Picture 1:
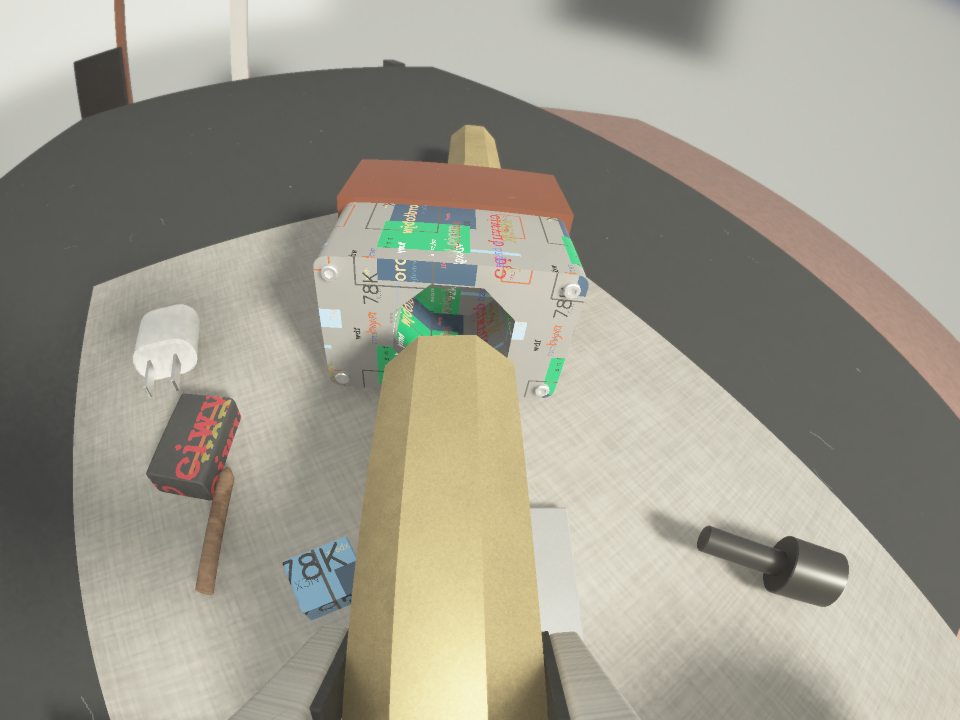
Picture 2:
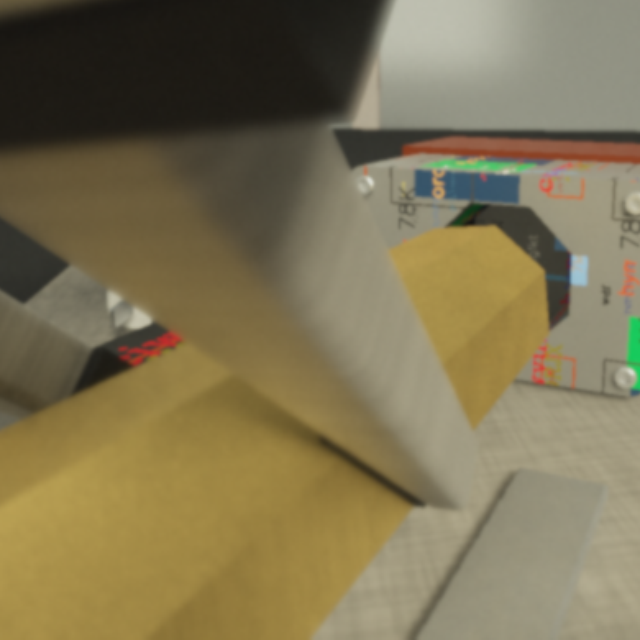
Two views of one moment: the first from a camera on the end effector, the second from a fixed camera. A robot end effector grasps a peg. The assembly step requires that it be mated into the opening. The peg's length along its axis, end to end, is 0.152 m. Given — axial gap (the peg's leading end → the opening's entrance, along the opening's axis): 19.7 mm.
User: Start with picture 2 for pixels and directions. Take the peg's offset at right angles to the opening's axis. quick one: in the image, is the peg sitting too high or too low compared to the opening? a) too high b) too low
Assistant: b
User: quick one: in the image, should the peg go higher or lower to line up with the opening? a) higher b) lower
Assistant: a
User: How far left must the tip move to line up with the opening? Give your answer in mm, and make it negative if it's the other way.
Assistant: 0
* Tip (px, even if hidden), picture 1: (450, 380)
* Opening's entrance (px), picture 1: (452, 335)
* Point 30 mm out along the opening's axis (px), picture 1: (450, 402)
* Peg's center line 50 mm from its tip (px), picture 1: (447, 529)
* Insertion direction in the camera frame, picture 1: [-0.03, -0.69, 0.73]
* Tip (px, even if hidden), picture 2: (473, 301)
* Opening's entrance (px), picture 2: (497, 277)
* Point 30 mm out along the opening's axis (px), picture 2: (459, 306)
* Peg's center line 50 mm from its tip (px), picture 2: (386, 370)
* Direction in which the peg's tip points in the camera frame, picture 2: [0.36, -0.20, 0.91]
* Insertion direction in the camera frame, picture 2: [0.36, -0.20, 0.91]
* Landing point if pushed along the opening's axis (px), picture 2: (497, 282)
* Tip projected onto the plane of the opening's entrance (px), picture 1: (451, 338)
